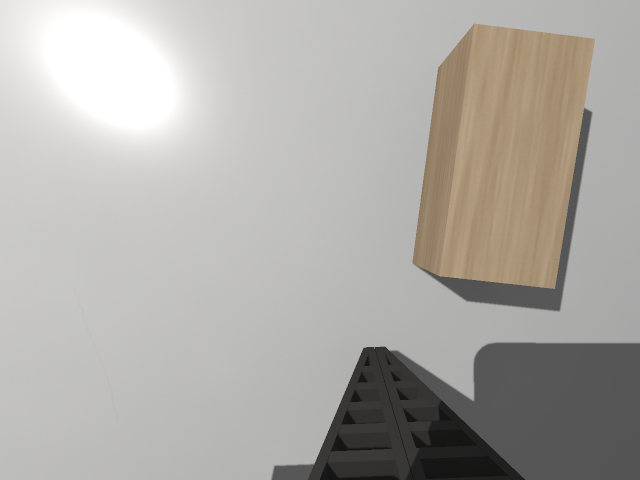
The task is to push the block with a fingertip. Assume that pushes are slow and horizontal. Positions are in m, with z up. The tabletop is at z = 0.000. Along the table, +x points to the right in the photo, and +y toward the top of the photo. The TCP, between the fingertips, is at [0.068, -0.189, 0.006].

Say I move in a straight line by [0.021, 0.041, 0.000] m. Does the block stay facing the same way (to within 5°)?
Yes

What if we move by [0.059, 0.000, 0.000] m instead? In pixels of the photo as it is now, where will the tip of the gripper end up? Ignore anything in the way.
[563, 362]
